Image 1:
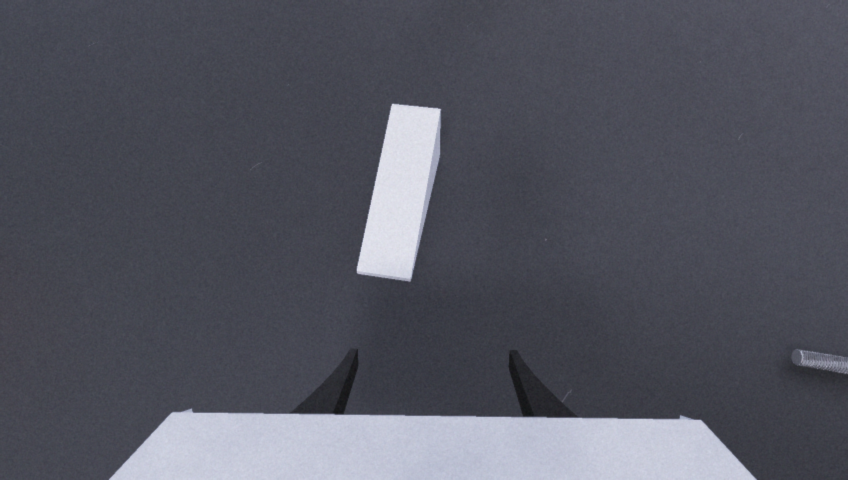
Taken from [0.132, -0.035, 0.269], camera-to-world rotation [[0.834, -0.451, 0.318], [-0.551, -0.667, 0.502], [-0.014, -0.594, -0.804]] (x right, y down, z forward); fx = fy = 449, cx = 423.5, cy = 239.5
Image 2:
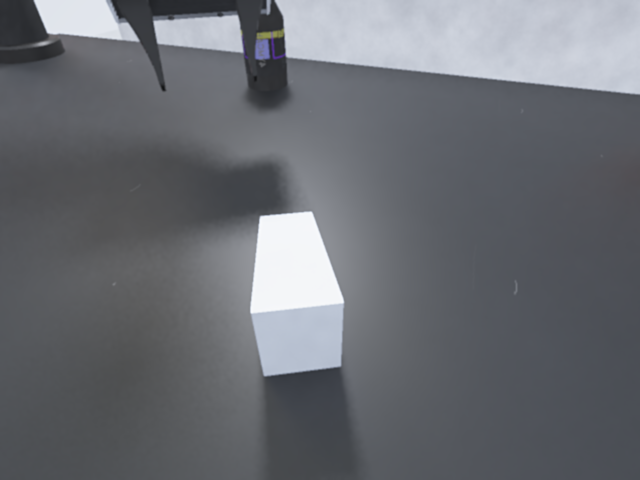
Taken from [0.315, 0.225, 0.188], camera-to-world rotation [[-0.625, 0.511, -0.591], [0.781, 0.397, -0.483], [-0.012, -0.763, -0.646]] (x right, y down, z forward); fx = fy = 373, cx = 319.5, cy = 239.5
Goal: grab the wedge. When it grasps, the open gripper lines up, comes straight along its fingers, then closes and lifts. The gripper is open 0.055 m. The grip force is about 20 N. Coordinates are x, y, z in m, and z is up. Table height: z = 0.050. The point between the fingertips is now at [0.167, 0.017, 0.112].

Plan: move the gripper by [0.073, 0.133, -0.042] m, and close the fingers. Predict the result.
It's held firmly, and lifts cleanly.

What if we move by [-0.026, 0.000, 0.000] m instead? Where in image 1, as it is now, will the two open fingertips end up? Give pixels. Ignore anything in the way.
[293, 396] and [451, 398]

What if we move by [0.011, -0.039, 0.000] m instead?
[445, 434] and [613, 436]

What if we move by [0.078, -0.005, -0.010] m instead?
[524, 279] and [653, 280]

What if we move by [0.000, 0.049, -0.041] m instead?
[322, 310] and [433, 311]

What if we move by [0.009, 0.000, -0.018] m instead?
[383, 362] and [519, 364]

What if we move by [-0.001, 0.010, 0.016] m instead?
[335, 317] and [494, 319]

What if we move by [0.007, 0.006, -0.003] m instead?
[367, 339] and [511, 340]

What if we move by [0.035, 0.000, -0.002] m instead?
[437, 311] and [577, 312]
